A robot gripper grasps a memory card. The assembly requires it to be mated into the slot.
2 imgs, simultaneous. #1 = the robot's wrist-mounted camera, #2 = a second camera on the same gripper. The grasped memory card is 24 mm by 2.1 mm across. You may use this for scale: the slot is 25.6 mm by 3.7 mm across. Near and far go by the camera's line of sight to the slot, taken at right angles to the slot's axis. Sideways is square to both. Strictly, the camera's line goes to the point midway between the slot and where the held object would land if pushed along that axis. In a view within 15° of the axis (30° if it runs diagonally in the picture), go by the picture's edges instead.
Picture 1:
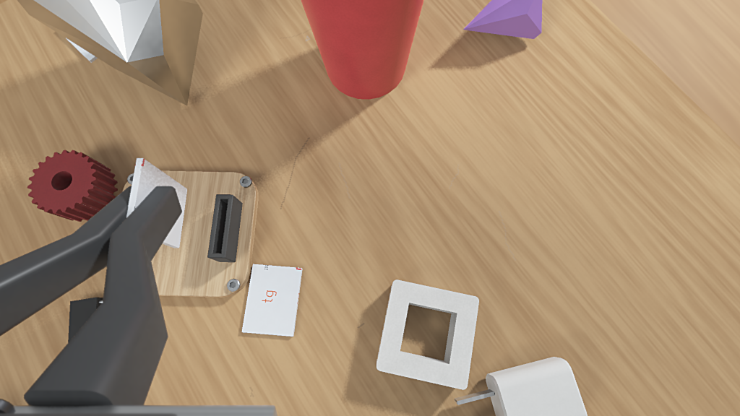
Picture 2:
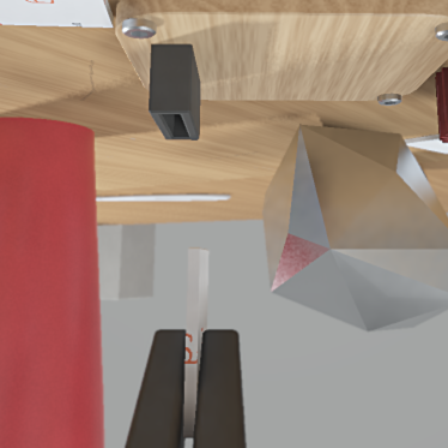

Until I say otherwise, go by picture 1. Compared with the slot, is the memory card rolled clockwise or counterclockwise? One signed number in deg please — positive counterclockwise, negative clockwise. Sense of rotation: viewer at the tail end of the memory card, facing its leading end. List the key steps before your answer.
Across its leading end, its midline runs from (176, 248) to (184, 189)
Matched to the slot, that would run from (176, 248) to (185, 189)
So it's rolled about 1° counterclockwise
=> +1
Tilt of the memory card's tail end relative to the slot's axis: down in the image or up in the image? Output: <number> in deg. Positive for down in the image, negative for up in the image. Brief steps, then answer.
Leading end at (180, 218)
30 mm back along its center line: (137, 194)
If it were straight, that would be at (136, 195)
The difference has a component of 0.3 px up in the image
At about 3.23 px/mm, that's 0.3 / 3.23 = 0.1 mm
Its tail end leans asin(0.1 / 30) = 0° that way
=> 0
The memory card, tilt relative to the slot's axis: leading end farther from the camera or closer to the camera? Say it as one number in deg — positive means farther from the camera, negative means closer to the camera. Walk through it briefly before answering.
If it were straight, the memory card would be seen about 30° from end-on
It's seen about 29° from end-on
Its tail end leans 30 - 29 = 1° closer to the camera, so its leading end points farther from the camera
=> +1
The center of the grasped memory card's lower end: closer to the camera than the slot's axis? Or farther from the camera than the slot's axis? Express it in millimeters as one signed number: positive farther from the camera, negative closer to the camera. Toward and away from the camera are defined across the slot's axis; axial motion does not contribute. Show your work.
Picture 1: leading end at (180, 218), slot at (220, 225)
Picture 2: leading end at (199, 248), slot at (176, 127)
Let g be the gap along the axis, d the offset away from picture 1's camera, and s the offset downward in picture 1
s ≈ 5.3 mm
In picture 1 it looks 13.8 mm out along the axis: 0.42 g + 0.91 d - 0.03 s = 13.8
In picture 2 it looks 24.1 mm out along the axis: 0.98 g + 0.07 d - 0.18 s = 24.1
Solving: g = 25.3 mm, d = 3.7 mm
=> +3.7
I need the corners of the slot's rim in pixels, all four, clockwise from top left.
(219, 198), (227, 198), (220, 253), (212, 252)
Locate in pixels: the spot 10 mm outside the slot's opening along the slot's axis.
(211, 220)
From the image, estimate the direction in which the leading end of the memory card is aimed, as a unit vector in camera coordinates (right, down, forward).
[0.00, 0.27, 0.96]
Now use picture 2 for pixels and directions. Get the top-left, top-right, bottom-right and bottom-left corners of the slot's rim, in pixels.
(160, 114), (180, 114), (189, 138), (173, 138)
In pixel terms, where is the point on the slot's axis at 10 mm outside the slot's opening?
(175, 174)
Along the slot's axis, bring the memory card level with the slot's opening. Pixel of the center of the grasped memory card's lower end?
(201, 125)
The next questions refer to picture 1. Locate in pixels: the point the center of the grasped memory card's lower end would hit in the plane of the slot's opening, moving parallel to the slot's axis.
(207, 231)
